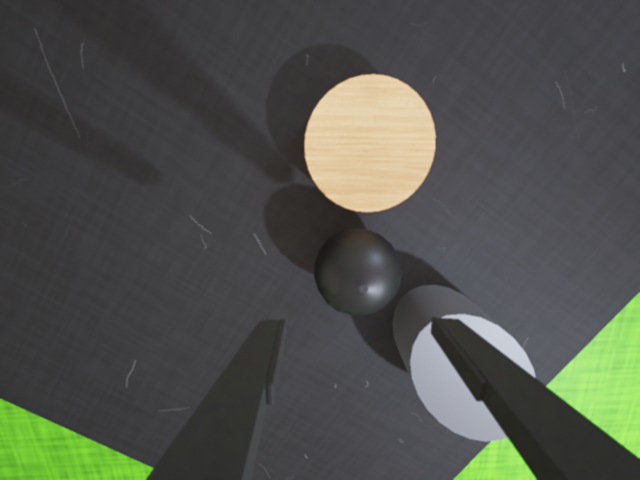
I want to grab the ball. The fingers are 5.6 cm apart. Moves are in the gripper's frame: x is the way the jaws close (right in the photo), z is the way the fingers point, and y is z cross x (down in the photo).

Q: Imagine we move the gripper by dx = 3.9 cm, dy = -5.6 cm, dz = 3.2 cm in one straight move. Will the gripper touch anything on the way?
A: No.

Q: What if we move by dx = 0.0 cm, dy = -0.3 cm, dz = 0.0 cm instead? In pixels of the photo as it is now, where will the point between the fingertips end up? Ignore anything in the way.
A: (358, 317)

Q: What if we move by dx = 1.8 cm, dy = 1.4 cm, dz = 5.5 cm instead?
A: (375, 296)

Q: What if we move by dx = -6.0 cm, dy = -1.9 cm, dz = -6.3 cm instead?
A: (42, 429)

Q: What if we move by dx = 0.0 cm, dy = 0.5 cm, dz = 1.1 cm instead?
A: (354, 321)

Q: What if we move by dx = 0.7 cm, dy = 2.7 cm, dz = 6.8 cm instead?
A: (353, 306)

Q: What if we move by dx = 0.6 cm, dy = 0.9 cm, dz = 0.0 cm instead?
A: (373, 346)

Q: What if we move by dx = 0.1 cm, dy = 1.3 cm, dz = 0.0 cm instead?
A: (360, 355)
